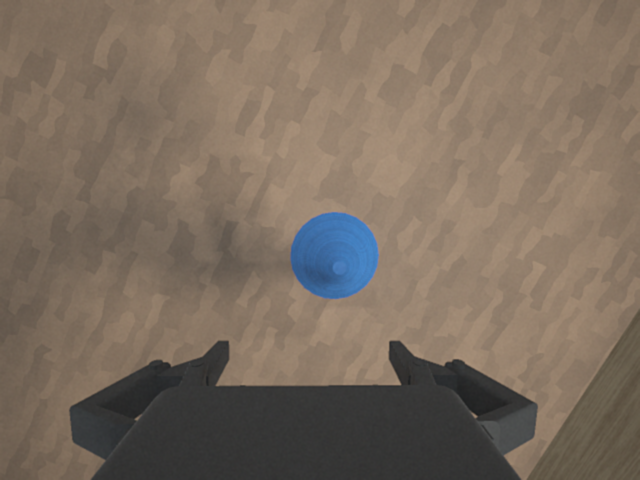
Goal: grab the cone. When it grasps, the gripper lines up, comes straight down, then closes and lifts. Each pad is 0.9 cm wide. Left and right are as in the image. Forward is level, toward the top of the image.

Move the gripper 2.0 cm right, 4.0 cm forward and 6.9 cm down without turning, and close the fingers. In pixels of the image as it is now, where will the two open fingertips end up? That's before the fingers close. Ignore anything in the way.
[285, 242] and [393, 243]

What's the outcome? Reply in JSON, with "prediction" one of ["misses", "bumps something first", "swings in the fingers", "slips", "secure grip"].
{"prediction": "slips"}

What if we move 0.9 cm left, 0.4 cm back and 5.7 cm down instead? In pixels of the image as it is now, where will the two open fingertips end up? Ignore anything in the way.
[238, 312] and [351, 313]

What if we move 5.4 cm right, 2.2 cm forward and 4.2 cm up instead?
[366, 347] and [593, 347]
